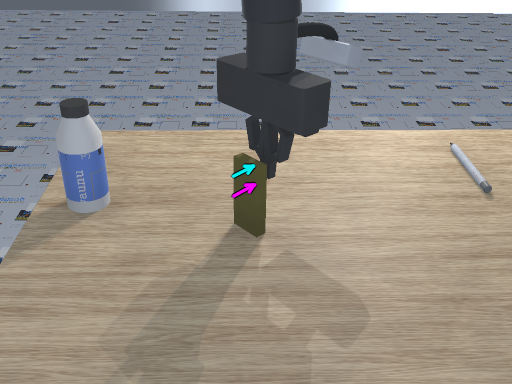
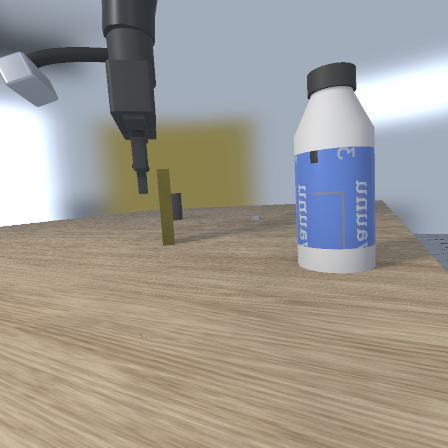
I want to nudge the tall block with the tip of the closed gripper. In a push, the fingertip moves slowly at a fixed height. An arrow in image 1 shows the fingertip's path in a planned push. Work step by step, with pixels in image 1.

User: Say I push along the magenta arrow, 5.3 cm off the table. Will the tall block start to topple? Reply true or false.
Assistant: Center of mass: [249, 195]
Path: [233, 196] to [254, 184]
The push is 5.3 cm up, and the edge of the base is 0.7 cm past the center of mass.
Tipping takes table friction over about 0.1, and most tables have more.
Answer: true
